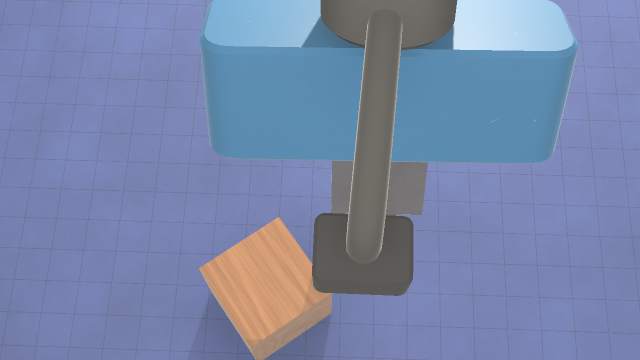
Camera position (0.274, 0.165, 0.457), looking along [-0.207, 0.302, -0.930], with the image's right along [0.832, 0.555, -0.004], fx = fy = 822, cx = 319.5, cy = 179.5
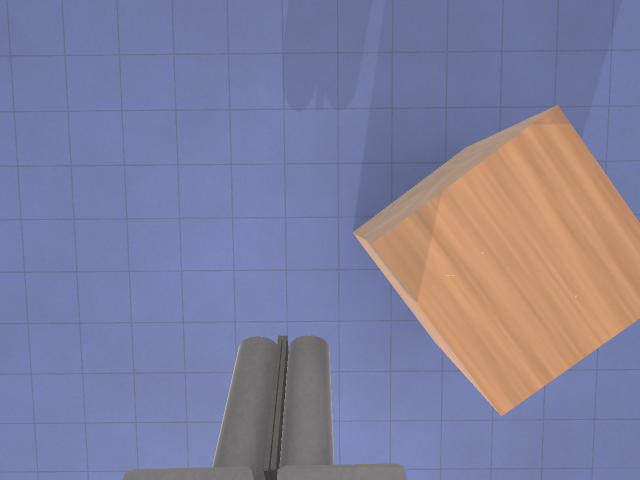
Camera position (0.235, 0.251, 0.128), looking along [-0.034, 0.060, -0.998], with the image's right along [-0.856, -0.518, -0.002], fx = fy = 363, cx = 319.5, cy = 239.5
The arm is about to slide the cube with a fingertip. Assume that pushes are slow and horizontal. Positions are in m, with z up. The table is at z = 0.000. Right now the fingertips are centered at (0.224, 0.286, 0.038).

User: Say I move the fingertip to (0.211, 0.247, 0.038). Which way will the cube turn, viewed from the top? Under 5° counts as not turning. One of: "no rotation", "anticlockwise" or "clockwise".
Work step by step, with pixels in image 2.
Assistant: The push goes from (284, 354) to (411, 251).
In image 2, it goes mostly right.
The center of mass is at (479, 253). Projected to the push's height, it's at (502, 258).
The push's line passes above the center of mass.
Pushing right, above the center of mass, turns it clockwise.
Answer: clockwise
